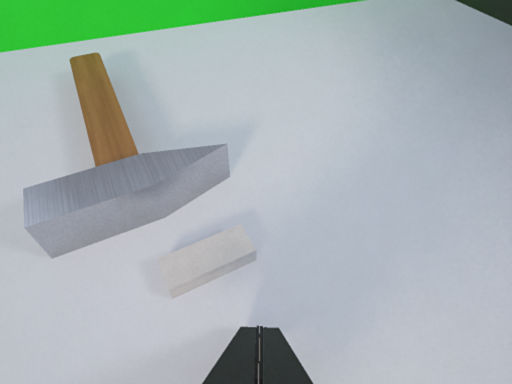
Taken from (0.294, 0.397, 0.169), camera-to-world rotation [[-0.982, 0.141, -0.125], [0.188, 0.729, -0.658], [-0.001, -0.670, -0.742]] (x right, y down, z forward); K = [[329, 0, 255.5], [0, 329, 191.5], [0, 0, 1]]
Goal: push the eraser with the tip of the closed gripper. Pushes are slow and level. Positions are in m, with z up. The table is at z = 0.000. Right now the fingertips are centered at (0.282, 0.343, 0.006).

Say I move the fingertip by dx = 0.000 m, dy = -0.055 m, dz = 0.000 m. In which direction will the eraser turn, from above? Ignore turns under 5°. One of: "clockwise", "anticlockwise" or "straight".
anticlockwise
